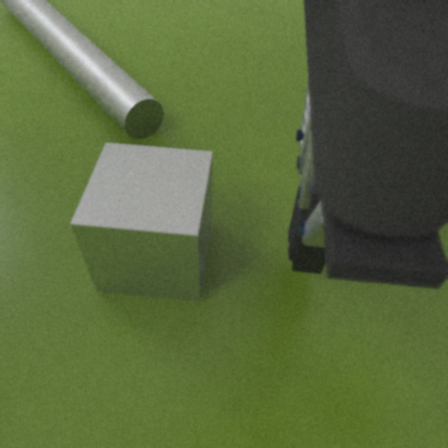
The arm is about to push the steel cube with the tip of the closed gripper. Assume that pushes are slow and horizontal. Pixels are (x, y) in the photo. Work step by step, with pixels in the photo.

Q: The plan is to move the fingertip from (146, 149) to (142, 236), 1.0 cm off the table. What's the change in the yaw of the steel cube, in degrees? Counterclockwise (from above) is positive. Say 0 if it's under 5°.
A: Center of mass: (153, 222)
Looking along the push, its line passes 0.6 cm right of the center of mass.
Pushing on the right turns it counterclockwise.
Answer: 34
